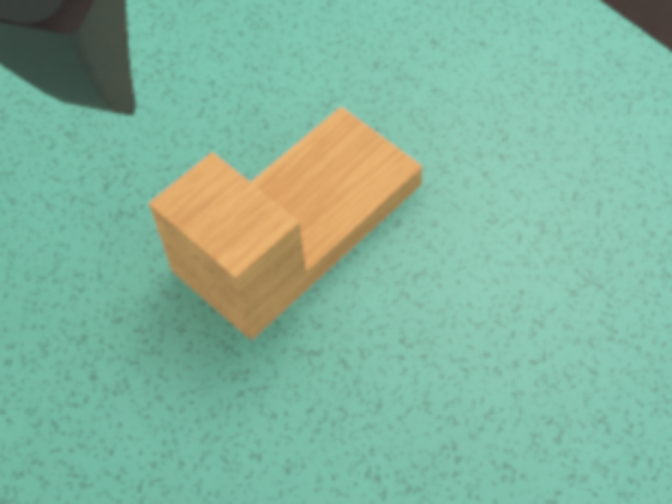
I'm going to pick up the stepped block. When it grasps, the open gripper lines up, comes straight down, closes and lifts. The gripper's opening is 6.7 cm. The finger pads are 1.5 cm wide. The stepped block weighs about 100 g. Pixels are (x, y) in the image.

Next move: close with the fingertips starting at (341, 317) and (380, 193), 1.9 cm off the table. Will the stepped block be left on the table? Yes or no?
Yes
